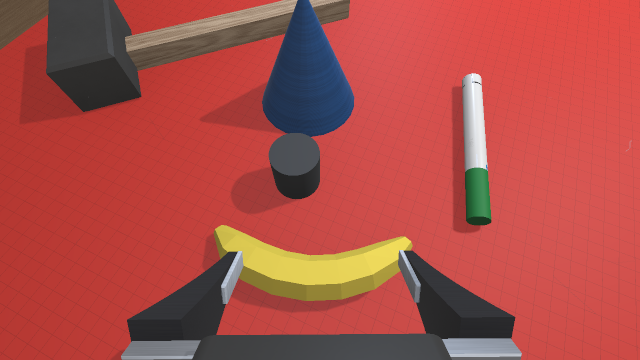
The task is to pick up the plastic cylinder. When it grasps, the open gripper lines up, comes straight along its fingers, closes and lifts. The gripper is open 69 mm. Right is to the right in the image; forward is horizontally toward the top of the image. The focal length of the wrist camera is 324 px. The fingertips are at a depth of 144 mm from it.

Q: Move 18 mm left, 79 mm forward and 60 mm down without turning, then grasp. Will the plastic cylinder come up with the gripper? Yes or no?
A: Yes
